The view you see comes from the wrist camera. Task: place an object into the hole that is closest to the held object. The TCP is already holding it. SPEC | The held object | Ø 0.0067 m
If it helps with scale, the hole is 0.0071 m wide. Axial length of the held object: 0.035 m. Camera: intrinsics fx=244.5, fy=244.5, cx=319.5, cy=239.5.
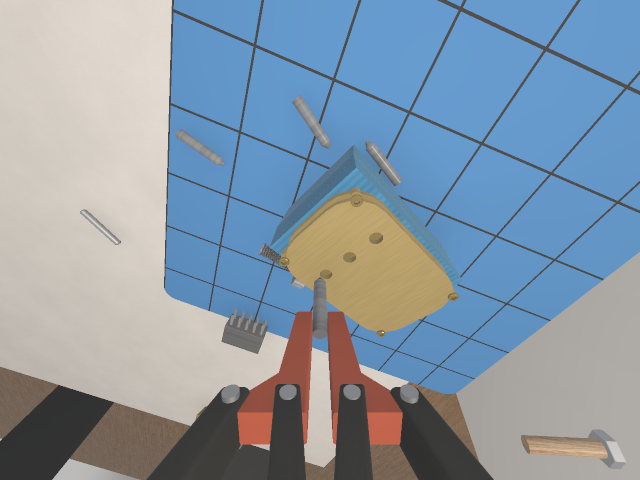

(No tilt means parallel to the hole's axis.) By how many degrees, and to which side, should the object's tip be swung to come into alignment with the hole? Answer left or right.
3 degrees, right

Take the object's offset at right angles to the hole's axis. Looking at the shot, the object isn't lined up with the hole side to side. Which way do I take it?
Right

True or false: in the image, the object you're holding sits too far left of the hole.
True

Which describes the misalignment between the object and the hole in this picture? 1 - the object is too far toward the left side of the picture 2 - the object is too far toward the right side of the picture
1
